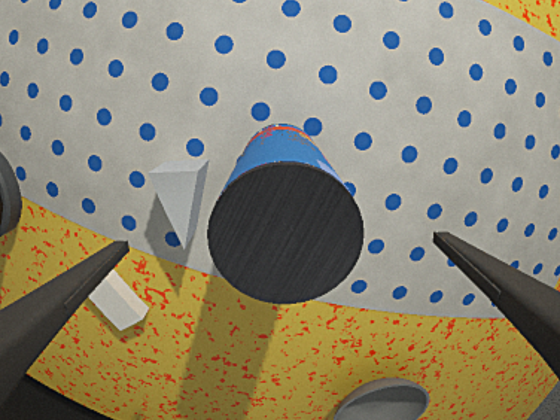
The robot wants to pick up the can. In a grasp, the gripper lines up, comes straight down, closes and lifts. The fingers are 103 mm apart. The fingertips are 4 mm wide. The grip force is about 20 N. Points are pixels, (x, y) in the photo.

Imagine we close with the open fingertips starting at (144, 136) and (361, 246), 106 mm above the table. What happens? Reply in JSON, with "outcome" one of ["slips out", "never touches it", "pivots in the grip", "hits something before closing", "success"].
{"outcome": "success"}
